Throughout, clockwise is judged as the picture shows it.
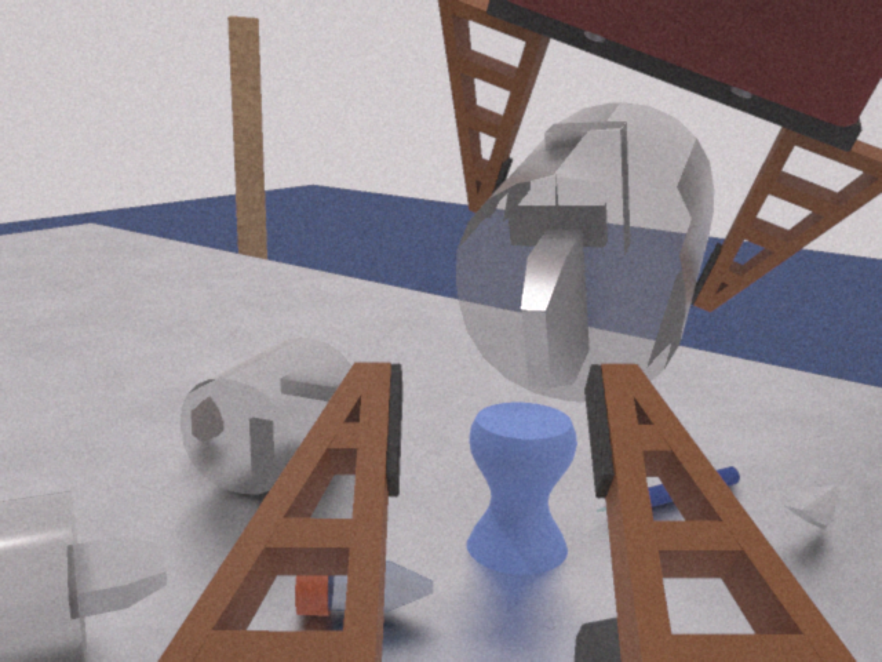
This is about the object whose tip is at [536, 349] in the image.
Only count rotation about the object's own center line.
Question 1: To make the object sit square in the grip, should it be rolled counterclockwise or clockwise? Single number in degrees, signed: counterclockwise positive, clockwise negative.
-24
